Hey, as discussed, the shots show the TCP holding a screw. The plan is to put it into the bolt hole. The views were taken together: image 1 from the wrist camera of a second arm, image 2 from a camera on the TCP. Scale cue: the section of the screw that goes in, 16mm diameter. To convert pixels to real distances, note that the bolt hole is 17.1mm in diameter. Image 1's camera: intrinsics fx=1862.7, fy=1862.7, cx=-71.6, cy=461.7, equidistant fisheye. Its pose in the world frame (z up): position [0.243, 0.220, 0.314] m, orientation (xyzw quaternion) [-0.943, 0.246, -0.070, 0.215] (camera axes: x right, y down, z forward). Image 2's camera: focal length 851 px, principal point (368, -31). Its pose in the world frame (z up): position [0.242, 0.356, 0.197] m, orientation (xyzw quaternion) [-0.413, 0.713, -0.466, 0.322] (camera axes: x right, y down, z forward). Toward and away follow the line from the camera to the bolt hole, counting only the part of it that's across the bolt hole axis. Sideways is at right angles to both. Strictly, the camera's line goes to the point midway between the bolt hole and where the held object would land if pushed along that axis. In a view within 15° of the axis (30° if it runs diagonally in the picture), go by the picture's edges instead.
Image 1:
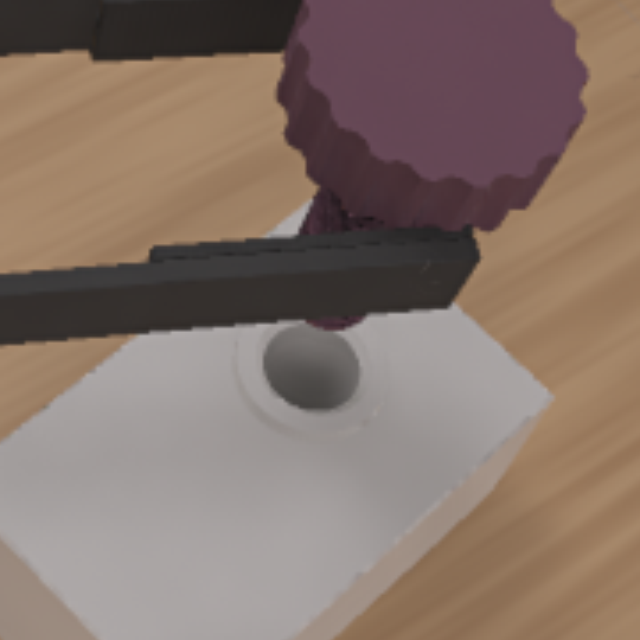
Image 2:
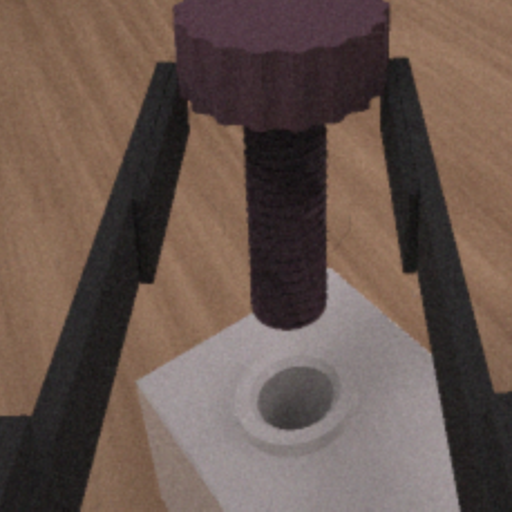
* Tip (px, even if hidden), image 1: (327, 287)
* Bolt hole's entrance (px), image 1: (313, 362)
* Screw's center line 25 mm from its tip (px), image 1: (367, 210)
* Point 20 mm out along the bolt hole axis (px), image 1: (339, 301)
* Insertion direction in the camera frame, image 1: [-0.03, 0.44, 0.90]
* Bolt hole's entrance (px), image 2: (295, 391)
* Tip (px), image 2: (289, 304)
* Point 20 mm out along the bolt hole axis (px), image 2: (285, 320)
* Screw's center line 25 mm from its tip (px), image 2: (286, 201)
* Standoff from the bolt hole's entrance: 28 mm
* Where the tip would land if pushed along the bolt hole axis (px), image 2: (303, 405)
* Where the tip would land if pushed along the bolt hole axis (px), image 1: (293, 373)
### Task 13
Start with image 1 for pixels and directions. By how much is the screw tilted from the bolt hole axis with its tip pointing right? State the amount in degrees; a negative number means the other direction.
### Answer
-2.8
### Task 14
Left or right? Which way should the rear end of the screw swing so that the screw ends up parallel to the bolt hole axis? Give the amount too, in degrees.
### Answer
2.8° left
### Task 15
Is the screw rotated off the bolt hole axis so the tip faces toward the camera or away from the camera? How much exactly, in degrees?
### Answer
4.3° away
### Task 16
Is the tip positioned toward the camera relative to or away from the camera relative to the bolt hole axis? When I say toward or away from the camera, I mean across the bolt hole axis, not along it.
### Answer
Toward
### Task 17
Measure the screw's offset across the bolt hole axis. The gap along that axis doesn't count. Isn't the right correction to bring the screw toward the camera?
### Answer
No
